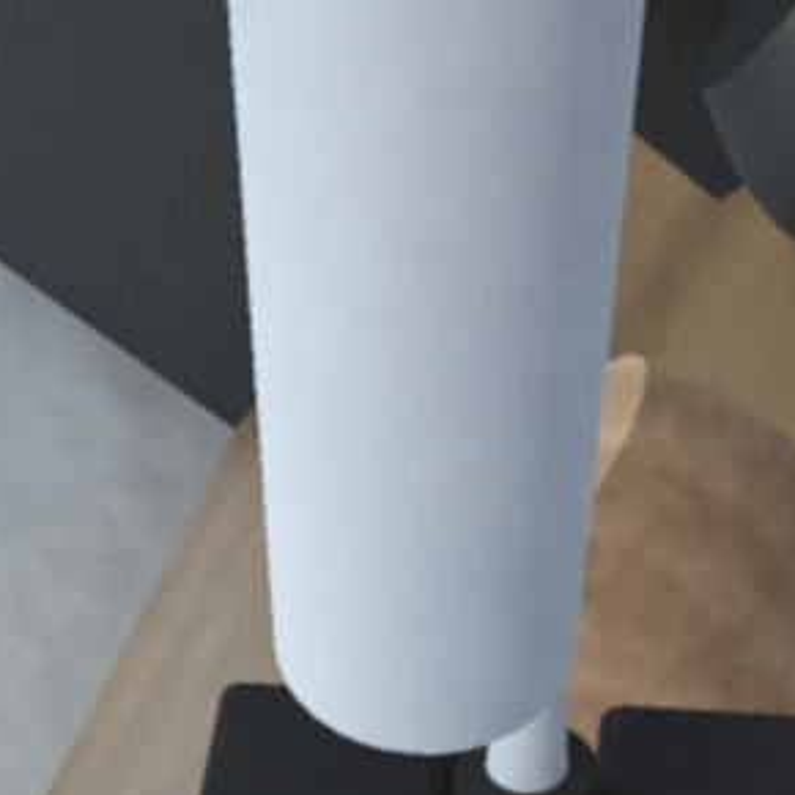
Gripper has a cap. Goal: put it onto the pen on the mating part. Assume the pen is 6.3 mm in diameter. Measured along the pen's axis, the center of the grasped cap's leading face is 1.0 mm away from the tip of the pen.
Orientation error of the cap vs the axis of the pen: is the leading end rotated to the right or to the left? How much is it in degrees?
0 degrees
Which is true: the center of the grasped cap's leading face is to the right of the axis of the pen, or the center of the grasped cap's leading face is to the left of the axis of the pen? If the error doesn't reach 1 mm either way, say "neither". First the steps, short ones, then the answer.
Leading end at [426, 641], pen at [537, 592]
Gap along the axis ≈ 1.0 mm
Pushed straight on, it lands at [425, 663]
Its miss has a component of 109.1 px to the left
Scale that way ≈ 27.89 px/mm
Offset = 109.1 / 27.89 = 3.9 mm
Answer: Left
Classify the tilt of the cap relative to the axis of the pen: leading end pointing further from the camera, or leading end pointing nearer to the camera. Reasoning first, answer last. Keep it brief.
Leading end at [426, 641]
20 mm back along its center line: [434, 147]
If it were straight, that would be at [434, 83]
The difference has a component of 54.4 px nearer to the camera
At about 16.02 px/mm, that's 54.4 / 16.02 = 3.4 mm
Its tail end leans asin(3.4 / 20) = 10° that way, so its leading end points further from the camera
Answer: Further
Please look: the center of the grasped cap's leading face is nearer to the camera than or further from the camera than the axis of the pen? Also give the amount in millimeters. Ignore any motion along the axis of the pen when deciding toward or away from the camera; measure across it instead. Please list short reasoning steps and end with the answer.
Leading end at [426, 641], pen at [537, 592]
Gap along the axis ≈ 1.0 mm
Pushed straight on, it lands at [425, 663]
Its miss has a component of 74.8 px nearer to the camera
Scale that way ≈ 17.34 px/mm
Offset = 74.8 / 17.34 = 4.3 mm
Answer: Nearer, 4.3 mm
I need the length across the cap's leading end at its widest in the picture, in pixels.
299 px
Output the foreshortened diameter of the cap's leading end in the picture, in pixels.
224 px
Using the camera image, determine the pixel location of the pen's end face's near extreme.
[537, 608]
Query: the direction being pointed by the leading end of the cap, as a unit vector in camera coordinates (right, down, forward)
[-0.02, 0.60, 0.80]
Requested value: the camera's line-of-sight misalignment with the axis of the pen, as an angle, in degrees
53 degrees
